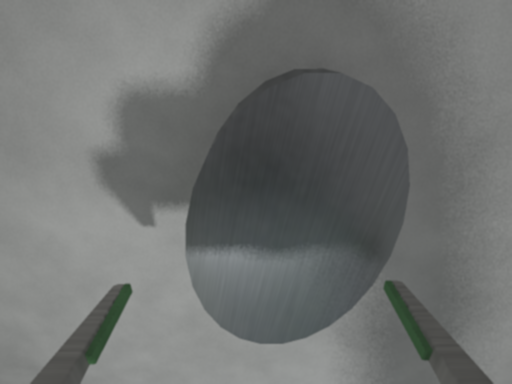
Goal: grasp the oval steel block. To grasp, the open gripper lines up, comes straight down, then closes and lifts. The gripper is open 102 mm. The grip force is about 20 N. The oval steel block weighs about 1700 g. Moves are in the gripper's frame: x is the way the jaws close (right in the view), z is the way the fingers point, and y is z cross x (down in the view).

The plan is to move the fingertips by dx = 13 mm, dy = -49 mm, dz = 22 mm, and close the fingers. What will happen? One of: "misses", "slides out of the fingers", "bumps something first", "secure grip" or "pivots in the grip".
slides out of the fingers
